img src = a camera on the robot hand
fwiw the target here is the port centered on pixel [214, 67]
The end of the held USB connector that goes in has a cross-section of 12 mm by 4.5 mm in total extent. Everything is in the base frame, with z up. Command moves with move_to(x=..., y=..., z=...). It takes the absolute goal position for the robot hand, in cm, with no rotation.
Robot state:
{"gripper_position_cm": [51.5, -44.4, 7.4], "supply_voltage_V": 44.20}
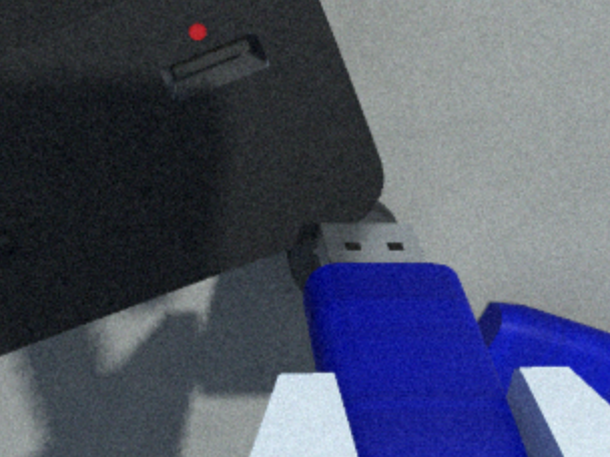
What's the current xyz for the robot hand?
[51.5, -44.4, 7.4]
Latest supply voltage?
44.20 V
